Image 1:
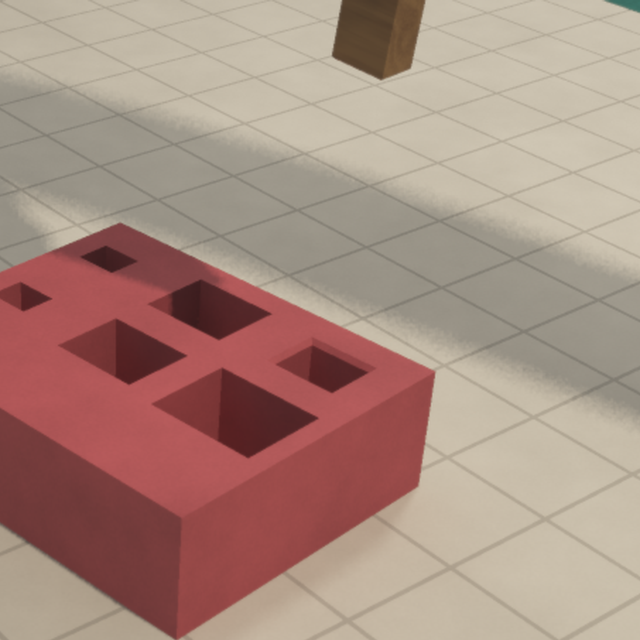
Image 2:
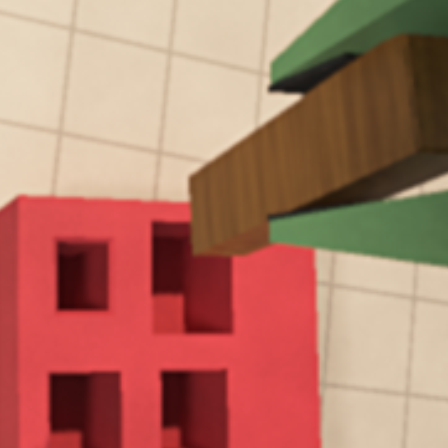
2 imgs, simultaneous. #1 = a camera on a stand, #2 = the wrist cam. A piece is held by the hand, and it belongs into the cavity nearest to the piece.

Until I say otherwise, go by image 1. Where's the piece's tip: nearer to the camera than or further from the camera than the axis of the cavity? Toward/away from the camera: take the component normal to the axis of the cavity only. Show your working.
Image 1: leading end at (370, 64), cavity at (321, 364)
Image 2: leading end at (215, 217), cavity at (84, 276)
Let g be the gap along the axis, d the offset away from image 1's camera, and s the offset to the right in image 1
s ≈ 4.4 mm
In image 1 it looks 69.6 mm out along the axis: 0.86 g + 0.51 d = 69.6
In image 2 it looks 26.5 mm out along the axis: 0.31 g - 0.87 d - 0.38 s = 26.5
Solving: g = 82.7 mm, d = -2.9 mm
Answer: nearer

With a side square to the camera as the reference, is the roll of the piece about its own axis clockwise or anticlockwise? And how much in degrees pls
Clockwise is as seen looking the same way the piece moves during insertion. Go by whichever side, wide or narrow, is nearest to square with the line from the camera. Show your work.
Across its leading end, its midline runs from (347, 53) to (394, 75)
Square to the camera, that would run from (341, 59) to (400, 69)
So it's rolled about 34° clockwise
Answer: clockwise, 34°

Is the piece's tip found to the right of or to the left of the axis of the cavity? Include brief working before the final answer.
Leading end at (370, 64), cavity at (321, 364)
Gap along the axis ≈ 82.4 mm
Pushed straight in, it lands at (337, 370)
Its miss has a component of 16.9 px to the right
Scale that way ≈ 3.84 px/mm
Offset = 16.9 / 3.84 = 4.4 mm
Answer: right

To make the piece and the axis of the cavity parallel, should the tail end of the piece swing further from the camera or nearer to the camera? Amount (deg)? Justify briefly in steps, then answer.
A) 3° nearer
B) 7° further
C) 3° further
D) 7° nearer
If it were straight, the piece would be seen about 70° from end-on
It's seen about 67° from end-on
Its tail end leans 70 - 67 = 3° nearer to the camera, so its leading end points further from the camera
Answer: C
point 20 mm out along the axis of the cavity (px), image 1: (328, 296)
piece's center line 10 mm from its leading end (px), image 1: (379, 22)
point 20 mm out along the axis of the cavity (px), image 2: (108, 270)
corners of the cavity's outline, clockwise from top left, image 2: (58, 241), (110, 242), (110, 311), (58, 310)
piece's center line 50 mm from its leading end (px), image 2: (387, 124)
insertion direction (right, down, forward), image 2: [-0.28, 0.07, 0.96]
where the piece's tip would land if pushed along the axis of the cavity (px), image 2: (82, 258)

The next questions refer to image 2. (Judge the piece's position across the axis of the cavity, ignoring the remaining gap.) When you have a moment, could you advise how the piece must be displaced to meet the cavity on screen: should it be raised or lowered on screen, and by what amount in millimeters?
Lowered, 5.0 mm

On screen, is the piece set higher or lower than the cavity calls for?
higher
